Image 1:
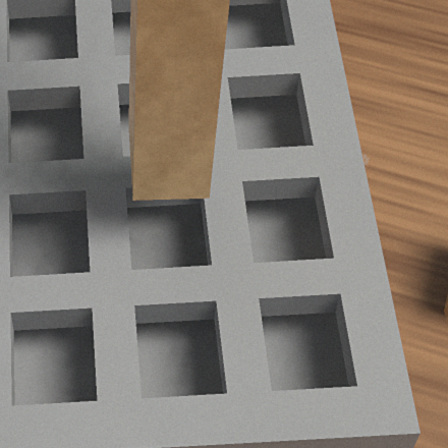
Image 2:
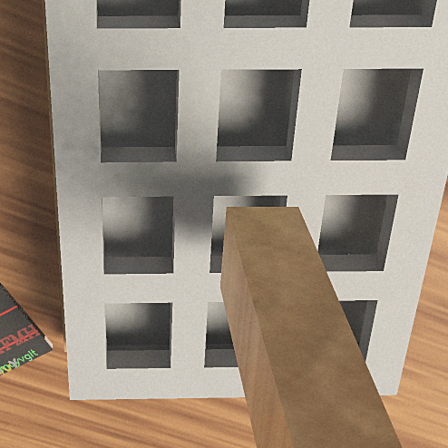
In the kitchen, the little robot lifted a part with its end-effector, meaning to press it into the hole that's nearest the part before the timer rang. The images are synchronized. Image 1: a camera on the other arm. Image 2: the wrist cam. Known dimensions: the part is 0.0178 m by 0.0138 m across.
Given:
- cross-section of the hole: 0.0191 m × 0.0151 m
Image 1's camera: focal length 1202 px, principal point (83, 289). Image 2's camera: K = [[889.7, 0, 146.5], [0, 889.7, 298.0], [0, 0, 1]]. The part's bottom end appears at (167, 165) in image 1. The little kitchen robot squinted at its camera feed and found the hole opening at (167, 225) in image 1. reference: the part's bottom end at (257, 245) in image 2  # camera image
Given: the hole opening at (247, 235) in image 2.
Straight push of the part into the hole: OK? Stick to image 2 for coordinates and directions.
Not yet. Swing the part's tail end 2 deg left and 3 deg to the far side, pivoting on its tip. Shift the part 1.5 mm left and 5.0 mm to the far side. Then slide it straight in.
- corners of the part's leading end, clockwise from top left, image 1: (134, 135), (196, 133), (203, 197), (138, 199)
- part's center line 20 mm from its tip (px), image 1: (172, 88)
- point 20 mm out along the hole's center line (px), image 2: (259, 291)
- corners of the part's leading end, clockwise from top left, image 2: (230, 209), (291, 209), (283, 279), (224, 280)
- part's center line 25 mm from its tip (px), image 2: (280, 316)
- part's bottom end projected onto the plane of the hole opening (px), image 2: (250, 213)
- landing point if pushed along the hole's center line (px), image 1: (166, 203)
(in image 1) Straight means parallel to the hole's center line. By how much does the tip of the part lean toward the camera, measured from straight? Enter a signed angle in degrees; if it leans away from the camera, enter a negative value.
4°
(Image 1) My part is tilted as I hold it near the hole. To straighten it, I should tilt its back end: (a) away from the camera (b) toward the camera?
b
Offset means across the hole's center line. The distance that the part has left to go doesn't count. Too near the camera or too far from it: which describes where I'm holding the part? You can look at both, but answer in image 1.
Too far from it.
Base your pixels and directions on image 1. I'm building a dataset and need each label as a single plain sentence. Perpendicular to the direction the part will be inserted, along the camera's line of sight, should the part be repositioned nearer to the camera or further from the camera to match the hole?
It should be repositioned nearer to the camera.
